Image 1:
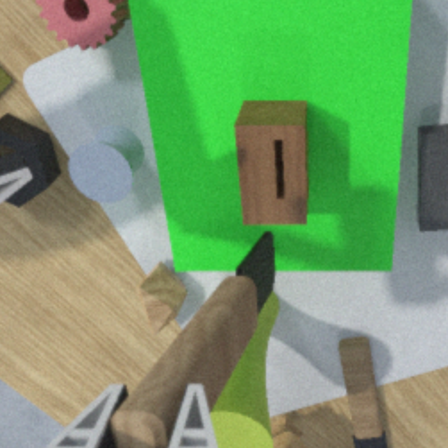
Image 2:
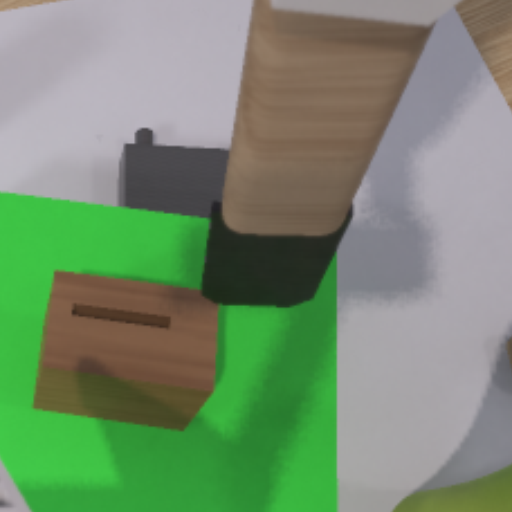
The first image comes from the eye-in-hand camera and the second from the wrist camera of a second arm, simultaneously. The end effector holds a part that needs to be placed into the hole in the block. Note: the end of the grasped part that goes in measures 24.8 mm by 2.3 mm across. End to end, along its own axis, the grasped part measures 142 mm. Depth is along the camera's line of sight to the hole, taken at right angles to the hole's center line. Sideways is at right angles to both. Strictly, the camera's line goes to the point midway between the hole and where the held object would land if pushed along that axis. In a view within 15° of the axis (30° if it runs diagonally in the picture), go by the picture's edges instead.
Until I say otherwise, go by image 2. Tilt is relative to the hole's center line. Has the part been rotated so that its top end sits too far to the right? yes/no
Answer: no
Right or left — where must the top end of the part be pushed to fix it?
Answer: It must be pushed to the right.
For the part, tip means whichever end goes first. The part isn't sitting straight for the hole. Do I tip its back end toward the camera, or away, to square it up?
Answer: Away
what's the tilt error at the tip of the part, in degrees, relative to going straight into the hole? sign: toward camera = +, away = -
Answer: -11°
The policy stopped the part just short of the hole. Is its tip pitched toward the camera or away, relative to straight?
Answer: Its tip is pitched away from the camera.
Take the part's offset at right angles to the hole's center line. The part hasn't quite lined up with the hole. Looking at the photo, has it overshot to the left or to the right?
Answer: It has overshot to the right.
